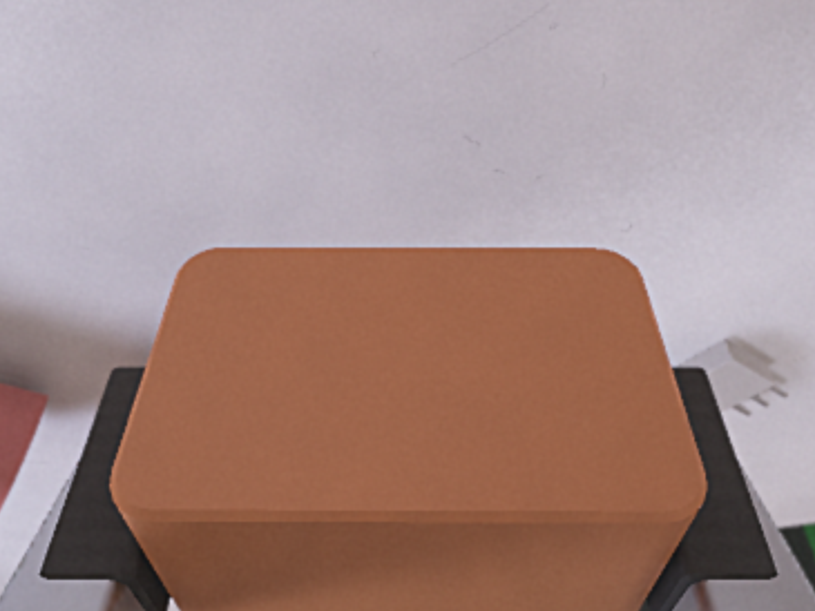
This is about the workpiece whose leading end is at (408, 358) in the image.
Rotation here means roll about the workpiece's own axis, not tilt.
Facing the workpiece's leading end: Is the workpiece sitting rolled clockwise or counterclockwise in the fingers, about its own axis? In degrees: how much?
0 degrees

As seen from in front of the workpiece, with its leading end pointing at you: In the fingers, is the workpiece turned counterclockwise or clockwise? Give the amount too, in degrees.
0 degrees
